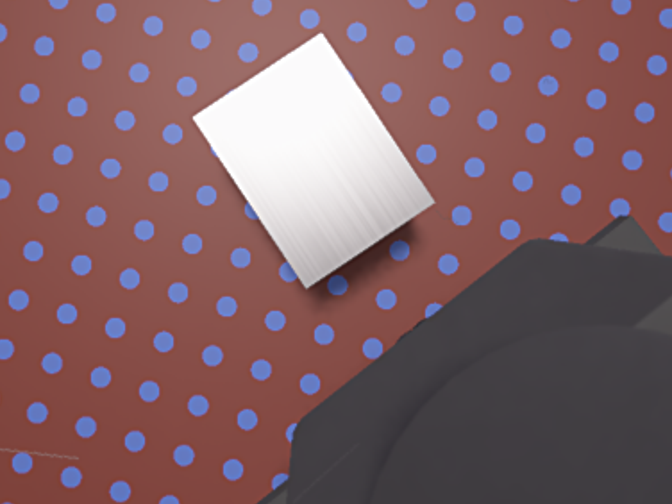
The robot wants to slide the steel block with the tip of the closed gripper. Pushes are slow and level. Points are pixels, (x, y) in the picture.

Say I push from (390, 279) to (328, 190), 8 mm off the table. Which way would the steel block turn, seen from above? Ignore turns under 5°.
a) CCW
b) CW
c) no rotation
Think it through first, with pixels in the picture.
In the picture, it goes mostly up.
The center of mass is at (313, 166).
The push's line passes through the center of mass.
Pushing up, through the center of mass, slides it with almost no turn.
Answer: c
